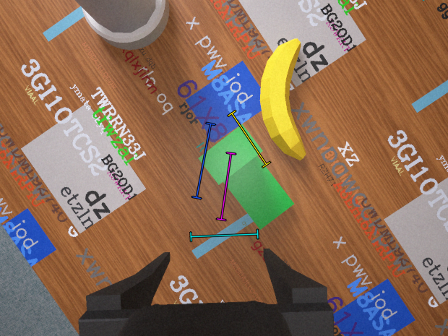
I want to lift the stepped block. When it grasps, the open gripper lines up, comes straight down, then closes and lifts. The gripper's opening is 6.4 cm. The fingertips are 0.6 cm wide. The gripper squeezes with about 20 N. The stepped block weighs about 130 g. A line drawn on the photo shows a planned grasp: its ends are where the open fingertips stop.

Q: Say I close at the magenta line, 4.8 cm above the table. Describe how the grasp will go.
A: A finger hits the stepped block on the way in.
